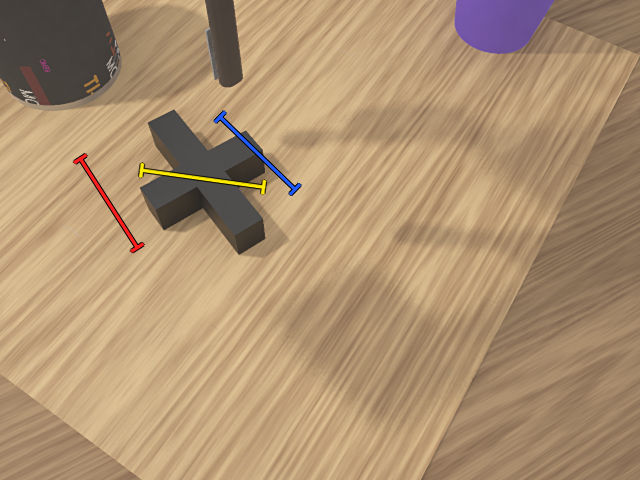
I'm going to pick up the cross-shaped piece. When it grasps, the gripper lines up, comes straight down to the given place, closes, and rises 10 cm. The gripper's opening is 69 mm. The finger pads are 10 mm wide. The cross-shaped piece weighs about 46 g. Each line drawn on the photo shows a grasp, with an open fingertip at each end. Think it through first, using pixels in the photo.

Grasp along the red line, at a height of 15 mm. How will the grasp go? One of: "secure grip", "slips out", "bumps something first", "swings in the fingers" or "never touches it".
Open fingertips: (80, 158) and (137, 247)
Way in: clear.
Between the pads: nothing. They close 12 mm to the side of it.
Answer: never touches it
